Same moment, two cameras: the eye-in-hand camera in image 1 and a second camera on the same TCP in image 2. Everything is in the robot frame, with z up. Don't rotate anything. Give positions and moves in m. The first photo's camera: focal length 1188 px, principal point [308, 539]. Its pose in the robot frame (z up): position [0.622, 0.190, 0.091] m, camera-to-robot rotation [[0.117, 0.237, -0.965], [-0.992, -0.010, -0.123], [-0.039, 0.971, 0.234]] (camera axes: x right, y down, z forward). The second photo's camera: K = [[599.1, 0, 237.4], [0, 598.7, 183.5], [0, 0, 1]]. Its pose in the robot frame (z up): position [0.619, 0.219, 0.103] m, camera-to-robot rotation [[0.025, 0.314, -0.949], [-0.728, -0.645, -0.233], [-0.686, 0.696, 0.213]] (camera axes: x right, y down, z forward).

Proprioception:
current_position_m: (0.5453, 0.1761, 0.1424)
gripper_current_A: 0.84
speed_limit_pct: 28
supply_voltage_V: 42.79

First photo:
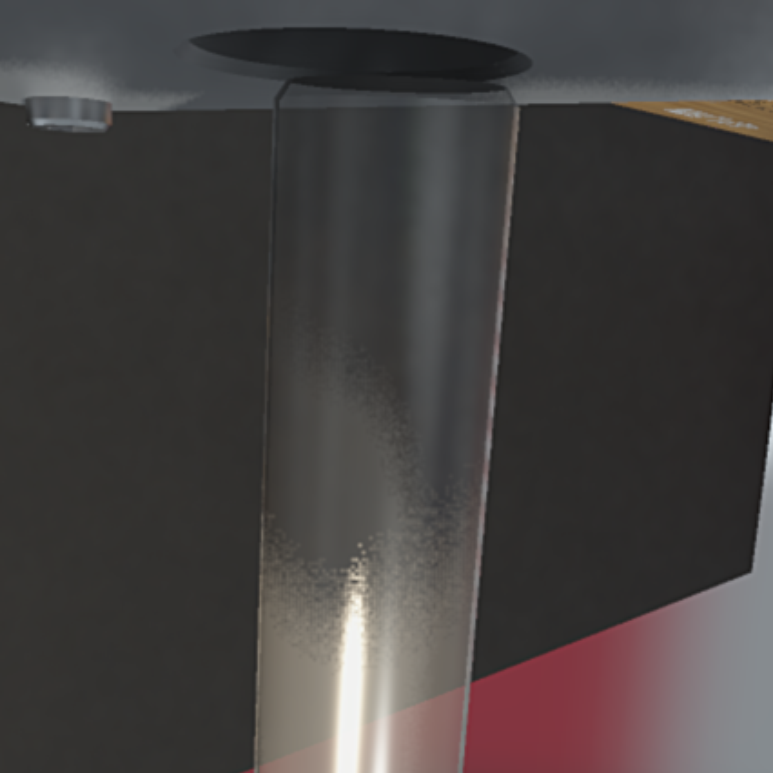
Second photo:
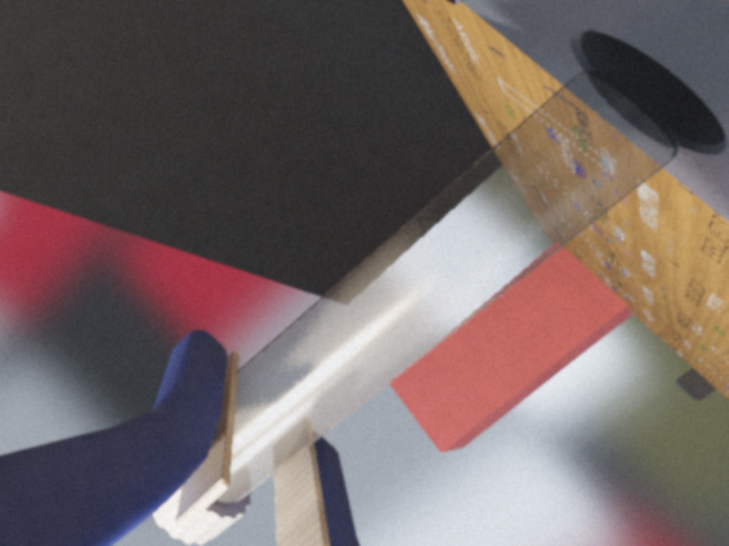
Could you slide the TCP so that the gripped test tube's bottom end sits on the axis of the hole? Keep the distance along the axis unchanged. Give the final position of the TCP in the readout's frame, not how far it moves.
(0.5490, 0.1792, 0.1424)
